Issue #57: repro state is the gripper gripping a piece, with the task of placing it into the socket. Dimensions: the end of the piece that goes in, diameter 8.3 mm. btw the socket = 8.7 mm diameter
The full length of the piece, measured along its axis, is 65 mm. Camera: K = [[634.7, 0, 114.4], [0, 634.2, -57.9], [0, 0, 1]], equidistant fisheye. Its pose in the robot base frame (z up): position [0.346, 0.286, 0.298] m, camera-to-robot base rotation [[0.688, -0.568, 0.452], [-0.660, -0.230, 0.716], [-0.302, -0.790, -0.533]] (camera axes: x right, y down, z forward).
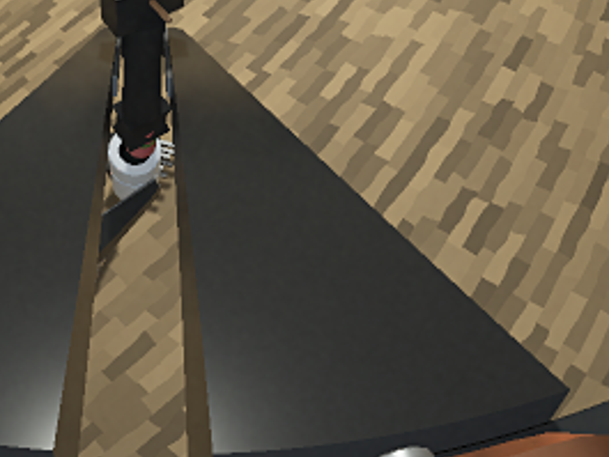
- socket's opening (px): (134, 150)
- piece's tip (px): (141, 145)
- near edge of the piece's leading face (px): (141, 158)
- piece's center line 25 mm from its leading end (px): (141, 92)
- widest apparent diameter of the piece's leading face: 29 px
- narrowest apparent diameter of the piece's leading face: 24 px
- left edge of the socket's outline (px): (119, 150)
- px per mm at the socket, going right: 3.6
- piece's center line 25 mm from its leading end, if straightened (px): (141, 107)
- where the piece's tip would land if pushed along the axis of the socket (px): (141, 147)
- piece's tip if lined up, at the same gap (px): (134, 149)
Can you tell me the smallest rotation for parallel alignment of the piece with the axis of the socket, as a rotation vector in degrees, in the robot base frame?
[6, -7, -3]
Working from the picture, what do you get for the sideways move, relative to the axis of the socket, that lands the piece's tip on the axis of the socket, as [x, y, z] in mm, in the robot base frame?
[-1.9, 0.6, 0.2]
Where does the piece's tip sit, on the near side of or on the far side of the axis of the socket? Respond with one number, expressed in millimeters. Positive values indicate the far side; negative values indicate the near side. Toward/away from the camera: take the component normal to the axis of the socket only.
+1.0
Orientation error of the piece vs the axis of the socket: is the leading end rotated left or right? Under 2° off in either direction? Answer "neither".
neither
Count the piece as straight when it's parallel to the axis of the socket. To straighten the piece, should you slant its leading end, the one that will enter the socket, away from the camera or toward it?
away
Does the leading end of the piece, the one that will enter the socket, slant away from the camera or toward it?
toward
